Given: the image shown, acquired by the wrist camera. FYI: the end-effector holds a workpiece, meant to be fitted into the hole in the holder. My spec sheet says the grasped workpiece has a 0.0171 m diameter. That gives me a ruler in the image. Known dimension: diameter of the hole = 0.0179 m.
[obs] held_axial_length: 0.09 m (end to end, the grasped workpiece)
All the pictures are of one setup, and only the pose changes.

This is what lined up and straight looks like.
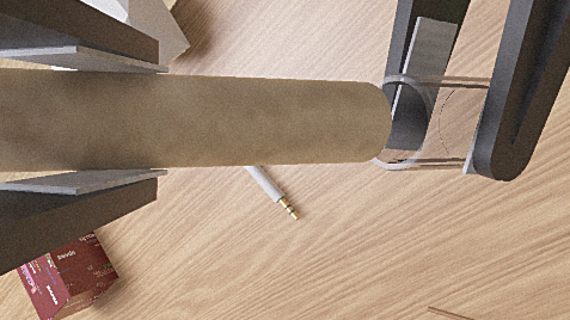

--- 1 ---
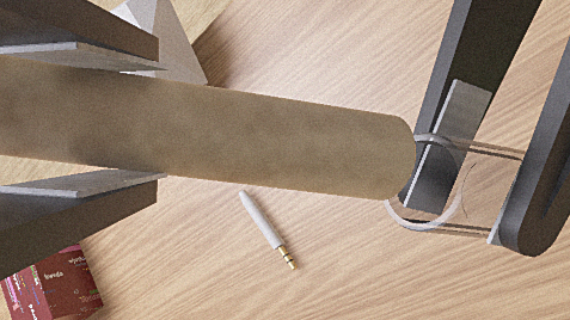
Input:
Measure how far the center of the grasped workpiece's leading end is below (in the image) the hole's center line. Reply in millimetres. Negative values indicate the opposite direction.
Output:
-3.7

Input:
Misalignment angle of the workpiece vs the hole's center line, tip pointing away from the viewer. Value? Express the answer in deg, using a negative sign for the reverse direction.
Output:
-9
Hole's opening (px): [419, 181]

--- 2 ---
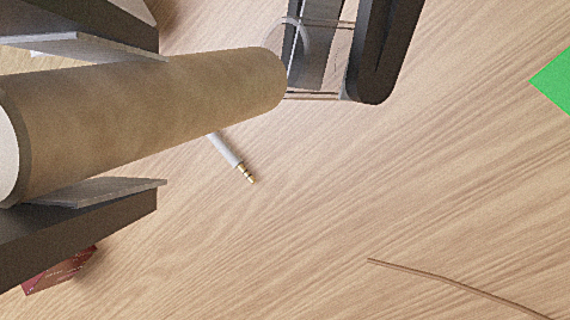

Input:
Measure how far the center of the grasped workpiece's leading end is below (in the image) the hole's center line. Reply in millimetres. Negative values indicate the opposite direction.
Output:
+5.9

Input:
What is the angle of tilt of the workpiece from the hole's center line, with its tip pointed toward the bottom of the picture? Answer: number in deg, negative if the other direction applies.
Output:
-5

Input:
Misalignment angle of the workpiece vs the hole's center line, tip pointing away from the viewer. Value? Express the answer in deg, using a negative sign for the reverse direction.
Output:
+34
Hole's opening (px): [281, 58]
